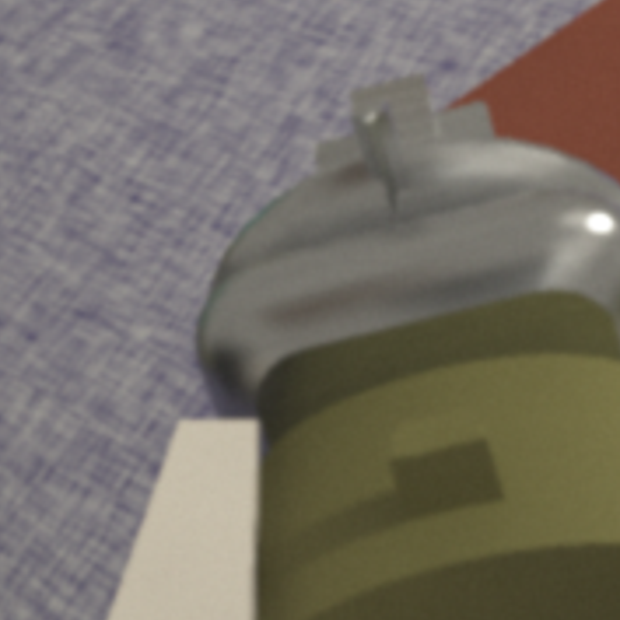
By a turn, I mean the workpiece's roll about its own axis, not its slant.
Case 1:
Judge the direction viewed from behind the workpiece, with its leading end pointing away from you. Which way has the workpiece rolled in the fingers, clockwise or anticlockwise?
Anticlockwise

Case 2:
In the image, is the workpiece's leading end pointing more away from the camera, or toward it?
Away

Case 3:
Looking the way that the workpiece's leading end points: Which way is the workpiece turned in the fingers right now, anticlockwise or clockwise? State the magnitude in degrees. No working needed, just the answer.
16° anticlockwise

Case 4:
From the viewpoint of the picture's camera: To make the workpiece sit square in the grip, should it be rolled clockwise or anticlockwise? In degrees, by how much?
16° clockwise
